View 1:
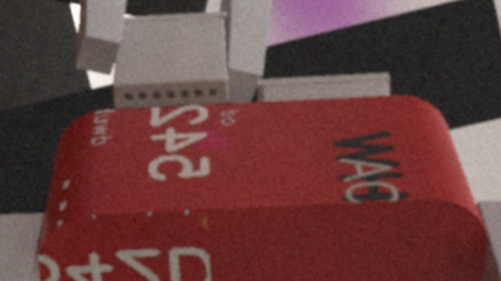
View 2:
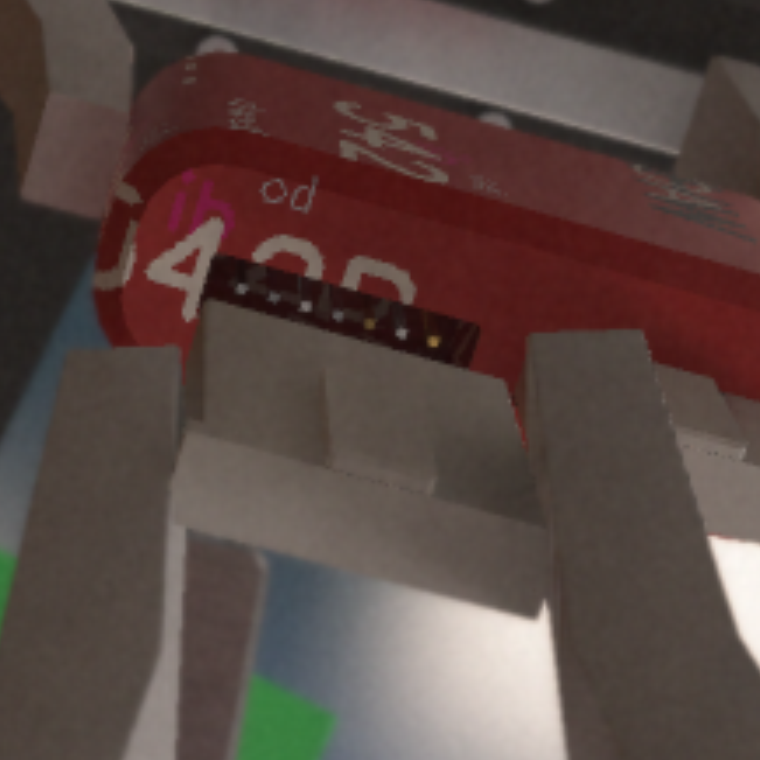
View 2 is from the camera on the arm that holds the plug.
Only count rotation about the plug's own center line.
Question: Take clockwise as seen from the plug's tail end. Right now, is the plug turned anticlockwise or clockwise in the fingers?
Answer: Clockwise
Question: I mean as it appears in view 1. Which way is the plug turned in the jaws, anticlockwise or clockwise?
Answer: Anticlockwise
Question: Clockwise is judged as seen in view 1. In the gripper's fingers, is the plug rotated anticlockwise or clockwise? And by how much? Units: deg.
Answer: Anticlockwise, 18.7 deg
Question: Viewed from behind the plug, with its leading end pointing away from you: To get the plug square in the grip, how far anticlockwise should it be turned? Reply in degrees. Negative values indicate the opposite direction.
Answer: 18.7
